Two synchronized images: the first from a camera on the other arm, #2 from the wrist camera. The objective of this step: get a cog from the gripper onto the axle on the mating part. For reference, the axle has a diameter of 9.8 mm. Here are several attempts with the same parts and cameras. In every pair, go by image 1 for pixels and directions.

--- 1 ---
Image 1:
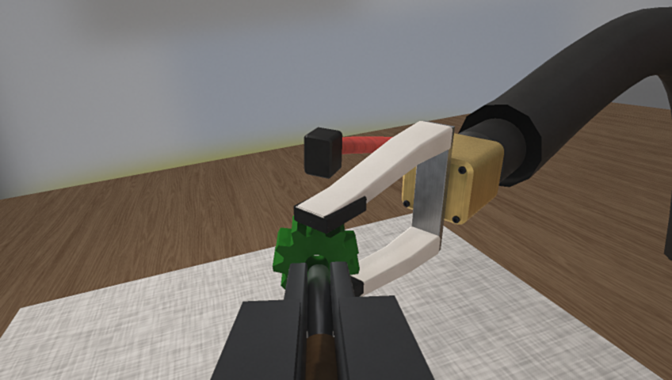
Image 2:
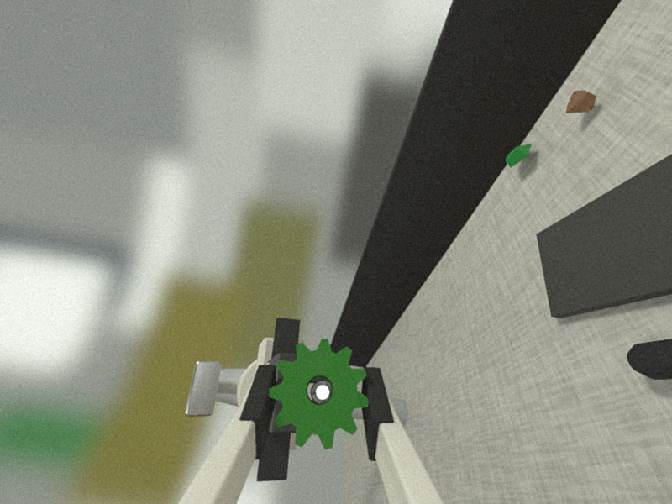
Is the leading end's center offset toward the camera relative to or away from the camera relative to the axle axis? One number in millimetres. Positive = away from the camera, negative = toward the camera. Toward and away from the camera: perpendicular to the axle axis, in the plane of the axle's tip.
-2

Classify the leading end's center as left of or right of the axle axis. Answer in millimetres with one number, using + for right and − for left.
-1

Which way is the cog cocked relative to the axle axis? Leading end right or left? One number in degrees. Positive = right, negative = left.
0

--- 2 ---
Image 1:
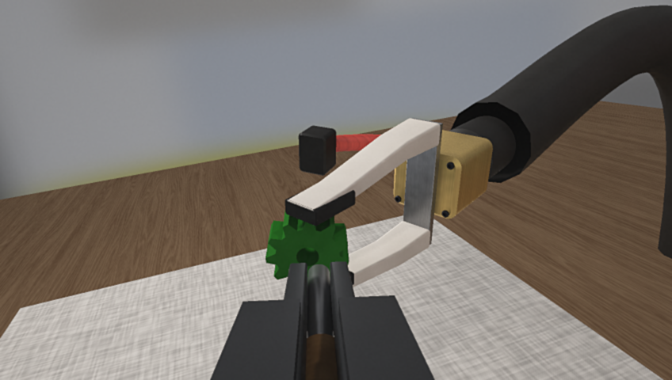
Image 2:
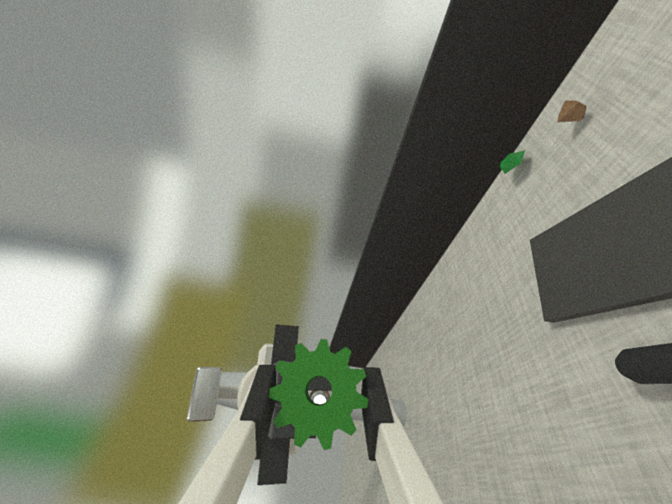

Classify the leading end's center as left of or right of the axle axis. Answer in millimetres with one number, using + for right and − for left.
-5

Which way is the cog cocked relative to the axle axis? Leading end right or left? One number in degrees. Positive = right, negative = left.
-1

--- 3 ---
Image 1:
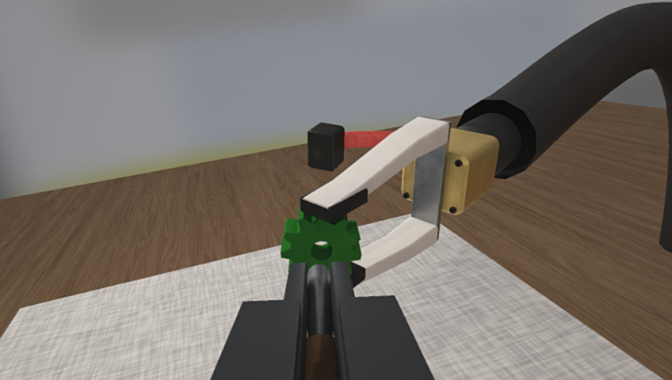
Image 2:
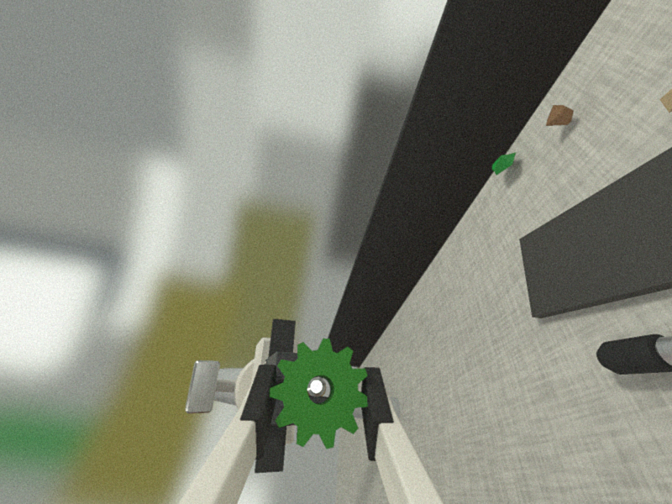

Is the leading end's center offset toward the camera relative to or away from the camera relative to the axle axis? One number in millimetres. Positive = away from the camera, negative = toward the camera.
+1

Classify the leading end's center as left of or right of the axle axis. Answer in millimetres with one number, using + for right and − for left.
+2

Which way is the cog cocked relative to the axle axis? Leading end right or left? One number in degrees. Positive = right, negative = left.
0
